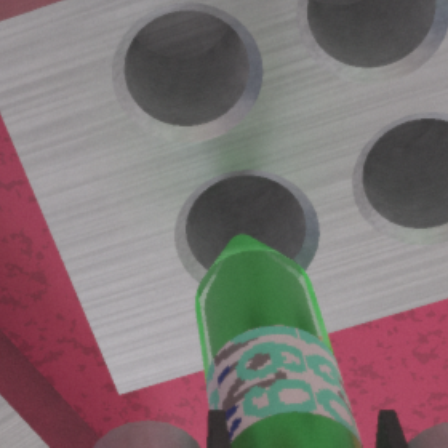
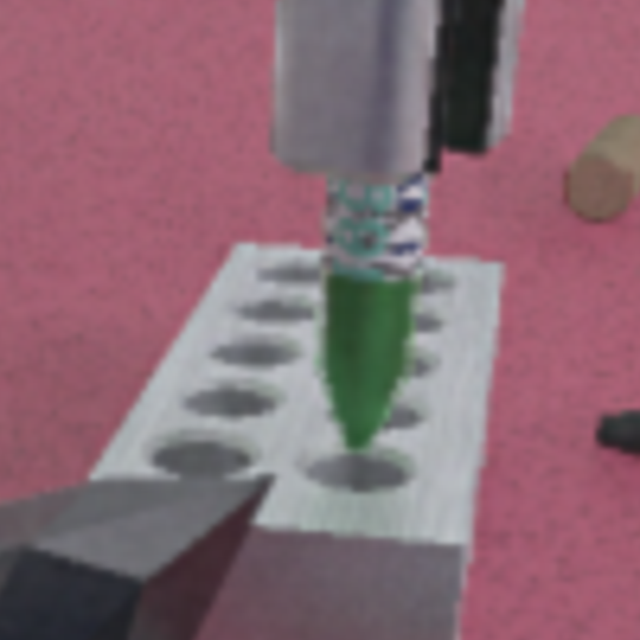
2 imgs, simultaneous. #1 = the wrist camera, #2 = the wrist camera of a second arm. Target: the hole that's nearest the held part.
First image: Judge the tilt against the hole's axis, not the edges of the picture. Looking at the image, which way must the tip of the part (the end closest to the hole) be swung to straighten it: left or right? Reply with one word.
right
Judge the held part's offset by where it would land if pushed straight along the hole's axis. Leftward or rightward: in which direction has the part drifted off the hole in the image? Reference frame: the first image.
Leftward
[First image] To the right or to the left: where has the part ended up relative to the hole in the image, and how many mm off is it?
To the left, 1 mm
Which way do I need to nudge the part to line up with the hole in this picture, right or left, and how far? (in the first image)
Right, 1 mm
